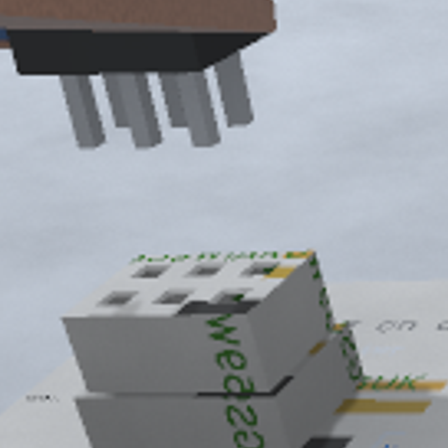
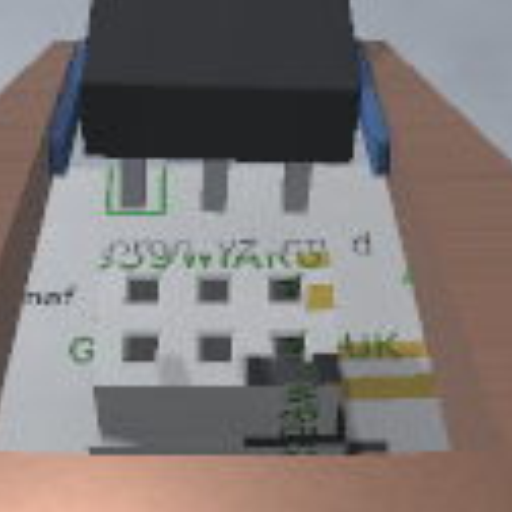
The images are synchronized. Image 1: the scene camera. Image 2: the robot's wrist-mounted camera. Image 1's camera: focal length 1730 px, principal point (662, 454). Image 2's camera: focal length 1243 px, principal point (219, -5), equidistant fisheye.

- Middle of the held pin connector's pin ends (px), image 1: (167, 134)
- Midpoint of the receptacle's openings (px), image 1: (189, 283)
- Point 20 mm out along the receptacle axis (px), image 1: (158, 183)
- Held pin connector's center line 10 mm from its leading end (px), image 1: (154, 80)
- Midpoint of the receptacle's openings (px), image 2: (216, 317)
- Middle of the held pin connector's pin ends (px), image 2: (213, 175)
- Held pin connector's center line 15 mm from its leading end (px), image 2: (217, 101)
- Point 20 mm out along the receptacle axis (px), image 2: (215, 240)
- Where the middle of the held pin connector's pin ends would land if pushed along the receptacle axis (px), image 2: (214, 283)
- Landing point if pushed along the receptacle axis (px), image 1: (208, 267)
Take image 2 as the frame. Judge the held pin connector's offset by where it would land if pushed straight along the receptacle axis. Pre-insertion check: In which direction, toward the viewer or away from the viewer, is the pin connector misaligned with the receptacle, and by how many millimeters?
Away from the viewer, 7.3 mm
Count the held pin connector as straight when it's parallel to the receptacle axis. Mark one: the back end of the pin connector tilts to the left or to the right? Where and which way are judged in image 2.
right
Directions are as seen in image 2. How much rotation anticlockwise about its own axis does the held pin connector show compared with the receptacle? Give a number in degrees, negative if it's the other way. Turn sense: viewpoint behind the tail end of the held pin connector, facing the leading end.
-1
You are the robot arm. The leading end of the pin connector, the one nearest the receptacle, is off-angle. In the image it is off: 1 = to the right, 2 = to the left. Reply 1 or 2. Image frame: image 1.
2
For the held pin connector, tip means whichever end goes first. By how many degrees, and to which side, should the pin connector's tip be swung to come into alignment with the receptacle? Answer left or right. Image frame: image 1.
3 degrees, right
